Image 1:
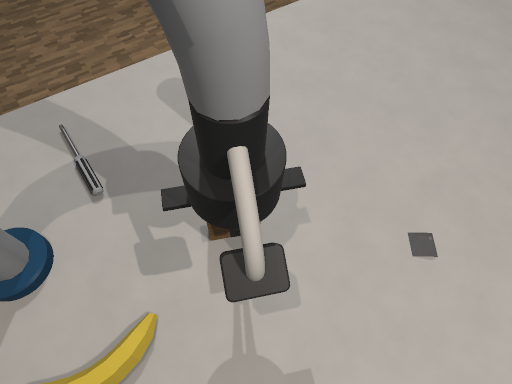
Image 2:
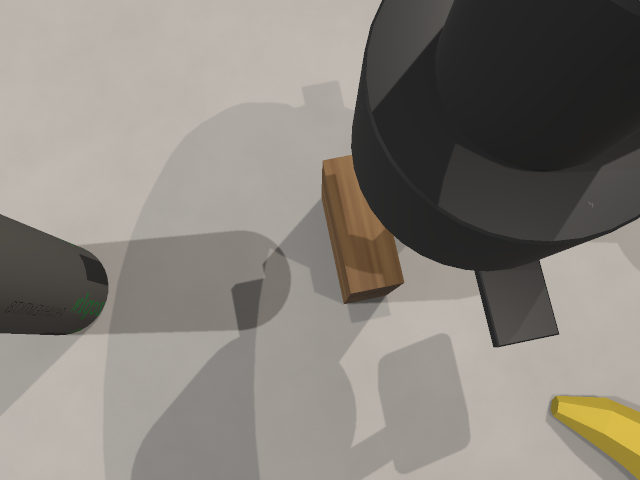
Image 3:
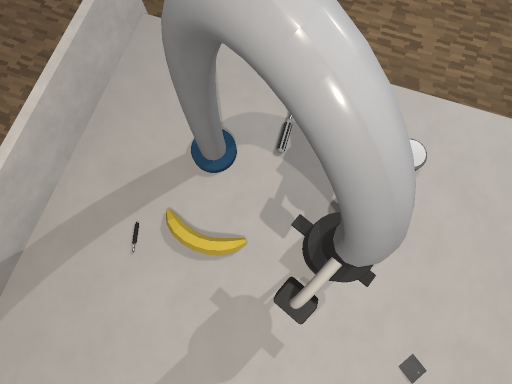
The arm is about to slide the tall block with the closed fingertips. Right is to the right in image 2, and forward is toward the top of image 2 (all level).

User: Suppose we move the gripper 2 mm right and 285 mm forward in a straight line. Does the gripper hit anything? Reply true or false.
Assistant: false
